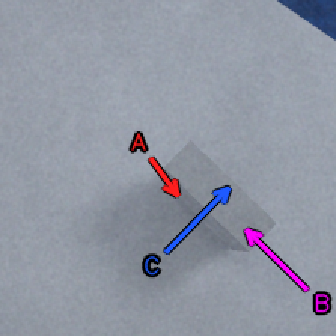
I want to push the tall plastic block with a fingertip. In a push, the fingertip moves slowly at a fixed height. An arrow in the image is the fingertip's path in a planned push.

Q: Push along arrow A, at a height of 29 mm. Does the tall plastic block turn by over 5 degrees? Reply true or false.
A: true
